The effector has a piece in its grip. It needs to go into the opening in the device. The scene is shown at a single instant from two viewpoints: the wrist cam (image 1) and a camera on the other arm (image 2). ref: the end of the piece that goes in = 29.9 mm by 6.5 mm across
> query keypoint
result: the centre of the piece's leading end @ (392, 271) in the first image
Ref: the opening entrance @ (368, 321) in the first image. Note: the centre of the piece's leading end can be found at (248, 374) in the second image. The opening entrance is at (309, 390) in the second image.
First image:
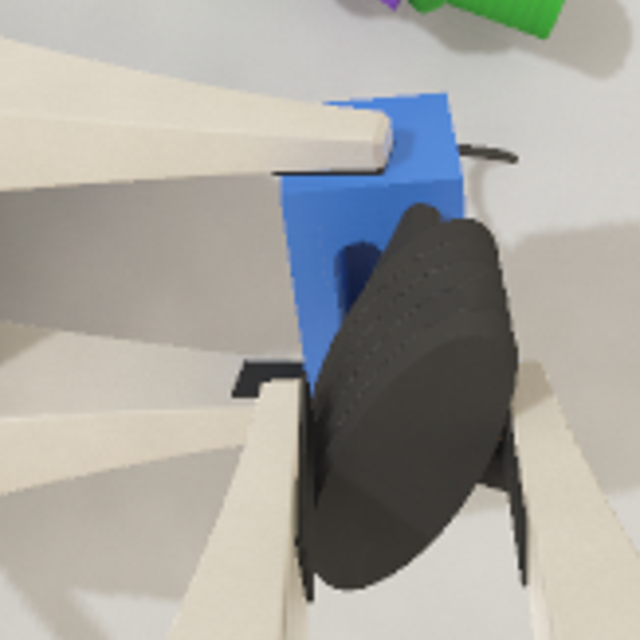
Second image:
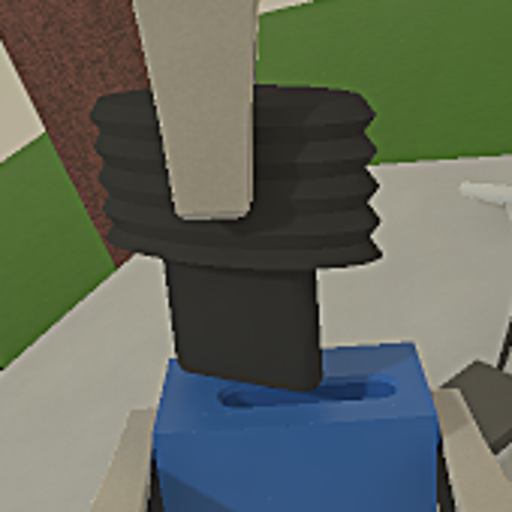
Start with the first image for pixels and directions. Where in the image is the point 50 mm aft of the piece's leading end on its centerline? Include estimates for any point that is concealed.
(405, 468)
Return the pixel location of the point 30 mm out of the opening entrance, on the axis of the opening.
(374, 431)
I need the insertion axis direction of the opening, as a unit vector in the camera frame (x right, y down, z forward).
[-0.06, -0.56, 0.83]
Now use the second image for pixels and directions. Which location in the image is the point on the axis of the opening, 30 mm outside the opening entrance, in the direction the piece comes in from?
(298, 229)
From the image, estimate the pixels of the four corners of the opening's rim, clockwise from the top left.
(224, 386), (392, 375), (397, 394), (222, 406)
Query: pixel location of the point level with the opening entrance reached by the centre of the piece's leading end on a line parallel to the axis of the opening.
(249, 382)
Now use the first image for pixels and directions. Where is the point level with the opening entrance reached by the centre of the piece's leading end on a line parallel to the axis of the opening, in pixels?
(392, 266)
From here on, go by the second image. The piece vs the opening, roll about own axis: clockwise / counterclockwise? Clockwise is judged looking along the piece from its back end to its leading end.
clockwise
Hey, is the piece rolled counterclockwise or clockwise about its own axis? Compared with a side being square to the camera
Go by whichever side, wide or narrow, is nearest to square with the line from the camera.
clockwise
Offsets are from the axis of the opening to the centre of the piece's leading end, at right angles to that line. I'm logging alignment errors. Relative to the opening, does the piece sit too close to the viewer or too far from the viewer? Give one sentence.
It sits too far from the viewer.
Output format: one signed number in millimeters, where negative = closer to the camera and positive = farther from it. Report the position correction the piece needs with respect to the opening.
-5.4
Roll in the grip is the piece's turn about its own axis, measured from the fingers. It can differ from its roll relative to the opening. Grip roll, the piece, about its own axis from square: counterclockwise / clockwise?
clockwise
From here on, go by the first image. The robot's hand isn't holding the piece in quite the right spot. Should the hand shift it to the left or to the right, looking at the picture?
It should shift it to the left.
